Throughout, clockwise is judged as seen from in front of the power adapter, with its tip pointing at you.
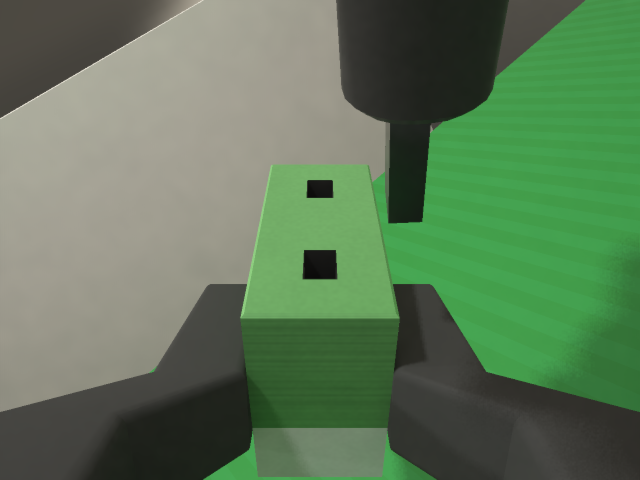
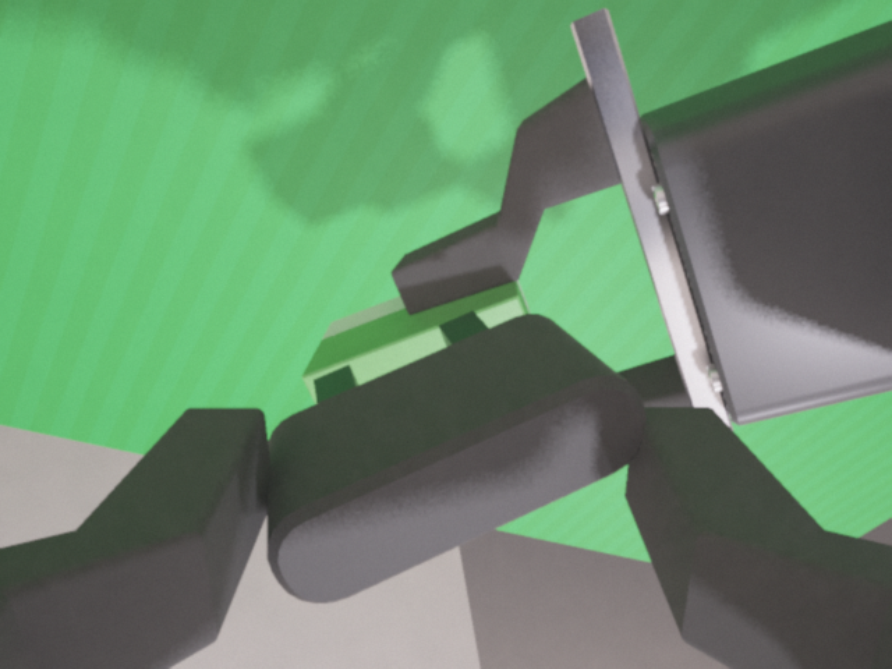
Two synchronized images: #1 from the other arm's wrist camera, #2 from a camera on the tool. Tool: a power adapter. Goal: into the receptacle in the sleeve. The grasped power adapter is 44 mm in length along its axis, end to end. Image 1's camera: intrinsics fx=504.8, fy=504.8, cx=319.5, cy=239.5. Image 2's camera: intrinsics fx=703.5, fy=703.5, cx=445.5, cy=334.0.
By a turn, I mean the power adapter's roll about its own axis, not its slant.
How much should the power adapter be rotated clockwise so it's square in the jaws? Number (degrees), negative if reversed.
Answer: -20
